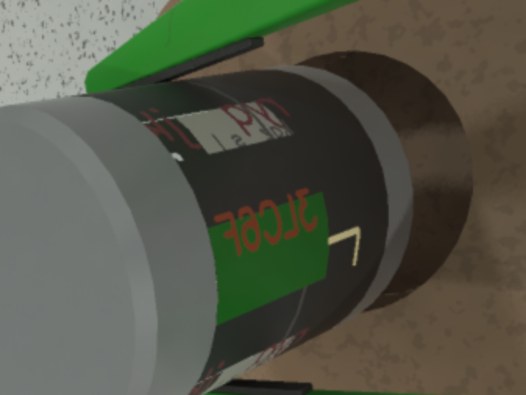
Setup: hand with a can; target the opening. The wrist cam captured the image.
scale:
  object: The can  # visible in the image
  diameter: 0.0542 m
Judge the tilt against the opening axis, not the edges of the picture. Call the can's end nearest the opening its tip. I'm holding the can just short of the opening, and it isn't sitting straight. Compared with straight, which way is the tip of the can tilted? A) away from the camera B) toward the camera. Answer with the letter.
B
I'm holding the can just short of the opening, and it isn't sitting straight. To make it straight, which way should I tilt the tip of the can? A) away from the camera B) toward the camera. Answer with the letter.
A
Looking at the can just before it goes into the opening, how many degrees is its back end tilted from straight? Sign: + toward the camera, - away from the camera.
-5°
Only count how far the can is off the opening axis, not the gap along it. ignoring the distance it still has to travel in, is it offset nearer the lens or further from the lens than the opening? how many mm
further from the lens, 3 mm
